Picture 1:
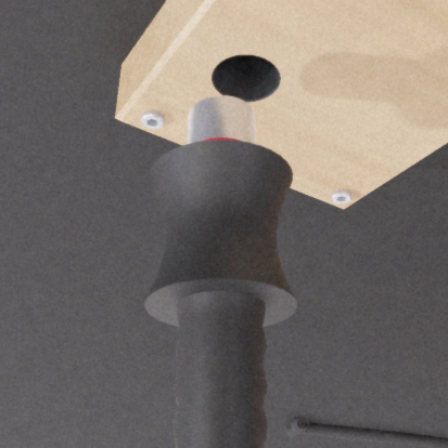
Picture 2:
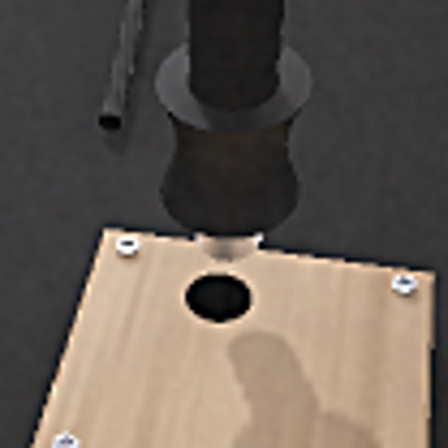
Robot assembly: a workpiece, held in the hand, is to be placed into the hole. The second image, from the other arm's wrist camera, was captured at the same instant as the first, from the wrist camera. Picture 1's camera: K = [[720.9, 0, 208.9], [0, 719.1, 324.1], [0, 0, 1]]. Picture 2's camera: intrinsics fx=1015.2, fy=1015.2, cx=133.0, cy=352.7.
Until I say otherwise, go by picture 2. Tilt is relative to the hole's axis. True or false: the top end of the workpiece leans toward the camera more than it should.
True

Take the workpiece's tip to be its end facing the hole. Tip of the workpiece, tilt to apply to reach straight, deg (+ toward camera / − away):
4°

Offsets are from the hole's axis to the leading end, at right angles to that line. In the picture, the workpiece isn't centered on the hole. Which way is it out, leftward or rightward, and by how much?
Rightward, 0.9 mm

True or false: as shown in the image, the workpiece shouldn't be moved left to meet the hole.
False

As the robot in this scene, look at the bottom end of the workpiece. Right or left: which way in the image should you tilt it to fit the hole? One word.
left

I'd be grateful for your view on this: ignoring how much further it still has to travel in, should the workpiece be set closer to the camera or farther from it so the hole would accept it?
closer

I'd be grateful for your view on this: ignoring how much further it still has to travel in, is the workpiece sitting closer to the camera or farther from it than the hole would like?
farther
